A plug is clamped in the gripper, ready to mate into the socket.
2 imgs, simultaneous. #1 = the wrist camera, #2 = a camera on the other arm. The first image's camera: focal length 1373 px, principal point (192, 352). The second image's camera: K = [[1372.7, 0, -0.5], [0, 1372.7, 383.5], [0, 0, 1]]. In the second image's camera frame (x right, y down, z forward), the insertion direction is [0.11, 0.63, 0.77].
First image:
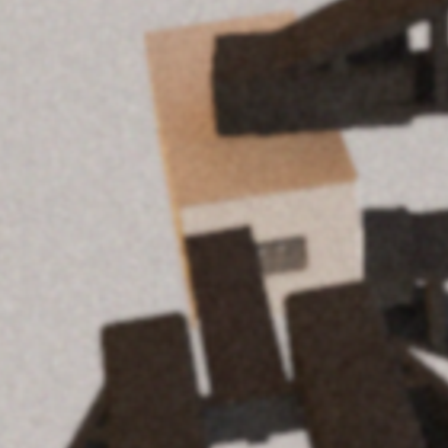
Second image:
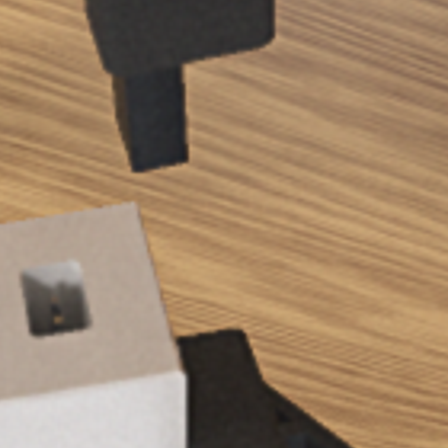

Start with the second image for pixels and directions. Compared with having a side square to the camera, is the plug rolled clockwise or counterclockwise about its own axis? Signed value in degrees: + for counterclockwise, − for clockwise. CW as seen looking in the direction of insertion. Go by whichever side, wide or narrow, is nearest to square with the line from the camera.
+9

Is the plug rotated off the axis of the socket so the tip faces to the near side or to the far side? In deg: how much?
0 degrees

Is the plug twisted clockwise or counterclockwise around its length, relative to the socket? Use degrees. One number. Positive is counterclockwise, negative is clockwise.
+2

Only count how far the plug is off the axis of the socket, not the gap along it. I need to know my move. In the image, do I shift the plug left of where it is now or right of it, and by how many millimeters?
Left of it, 9.6 mm

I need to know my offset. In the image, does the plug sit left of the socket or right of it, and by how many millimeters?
Right of it, 9.6 mm

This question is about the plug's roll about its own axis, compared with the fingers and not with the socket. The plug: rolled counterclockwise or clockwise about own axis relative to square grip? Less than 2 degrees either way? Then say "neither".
neither

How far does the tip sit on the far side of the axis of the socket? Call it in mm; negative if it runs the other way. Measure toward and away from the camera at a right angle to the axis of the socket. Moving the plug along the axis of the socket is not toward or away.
+8.4

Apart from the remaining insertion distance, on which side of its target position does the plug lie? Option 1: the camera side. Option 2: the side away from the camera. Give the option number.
2
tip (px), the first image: (218, 245)
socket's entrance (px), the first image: (273, 257)
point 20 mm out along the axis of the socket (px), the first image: (302, 360)
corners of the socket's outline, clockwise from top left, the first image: (237, 244), (307, 233), (309, 270), (241, 281)
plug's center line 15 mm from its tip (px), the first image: (236, 330)
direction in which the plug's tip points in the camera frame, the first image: [-0.11, -0.66, 0.74]
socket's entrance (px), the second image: (55, 298)
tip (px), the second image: (151, 141)
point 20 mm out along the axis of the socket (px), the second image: (34, 128)
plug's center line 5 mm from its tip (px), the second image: (148, 96)
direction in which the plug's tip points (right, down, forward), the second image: [0.14, 0.63, 0.76]
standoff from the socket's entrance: 10.2 mm
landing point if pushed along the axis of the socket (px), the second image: (154, 224)
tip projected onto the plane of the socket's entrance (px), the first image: (207, 196)
